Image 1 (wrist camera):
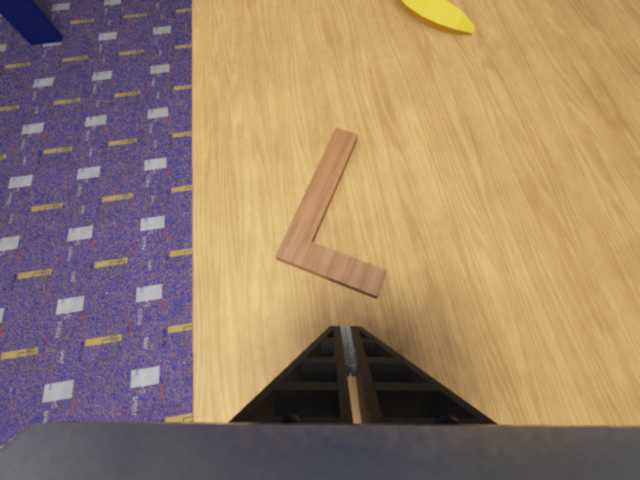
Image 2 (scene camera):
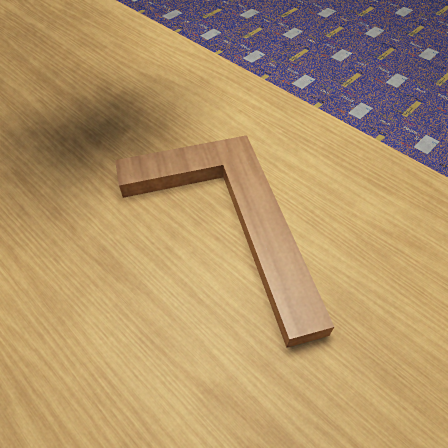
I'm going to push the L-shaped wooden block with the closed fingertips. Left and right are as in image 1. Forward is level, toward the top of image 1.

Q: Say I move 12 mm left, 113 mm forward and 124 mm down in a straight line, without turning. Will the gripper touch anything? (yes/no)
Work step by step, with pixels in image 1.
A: Path of the gripper's tip: (345, 331) to (320, 214)
Height above the table: 124 mm to -1 mm
After 149 mm, a finger hits the L-shaped wooden block at (315, 223).
Answer: yes
